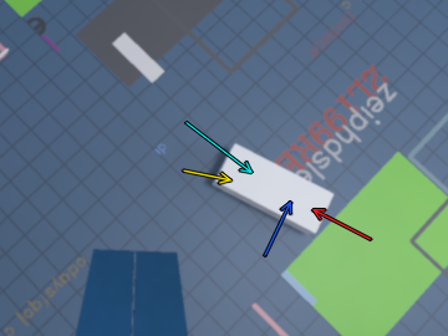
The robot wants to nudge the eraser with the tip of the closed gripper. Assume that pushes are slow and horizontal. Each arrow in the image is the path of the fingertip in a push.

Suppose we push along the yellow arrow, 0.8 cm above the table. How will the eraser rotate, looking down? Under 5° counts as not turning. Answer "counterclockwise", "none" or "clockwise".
none
